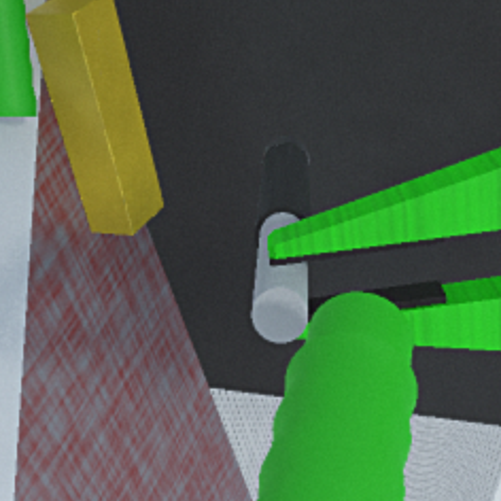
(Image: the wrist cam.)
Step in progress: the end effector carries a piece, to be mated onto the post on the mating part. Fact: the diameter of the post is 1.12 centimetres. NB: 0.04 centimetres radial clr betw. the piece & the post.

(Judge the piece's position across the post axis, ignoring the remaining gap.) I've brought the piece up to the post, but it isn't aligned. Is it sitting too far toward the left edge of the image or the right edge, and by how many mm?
The right edge, 14.8 mm
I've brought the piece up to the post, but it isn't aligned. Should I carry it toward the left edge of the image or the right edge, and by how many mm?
The left edge, 14.8 mm
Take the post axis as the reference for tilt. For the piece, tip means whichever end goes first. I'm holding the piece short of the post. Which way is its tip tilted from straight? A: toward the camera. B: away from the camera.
A
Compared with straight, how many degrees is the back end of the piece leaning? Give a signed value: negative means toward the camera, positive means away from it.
+11°
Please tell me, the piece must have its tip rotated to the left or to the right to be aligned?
To the left.
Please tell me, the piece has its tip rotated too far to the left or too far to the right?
Too far to the right.
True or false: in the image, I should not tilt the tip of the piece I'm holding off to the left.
False
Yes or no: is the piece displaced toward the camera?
Yes
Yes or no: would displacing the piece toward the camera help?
No
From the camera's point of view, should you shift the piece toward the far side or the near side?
The far side
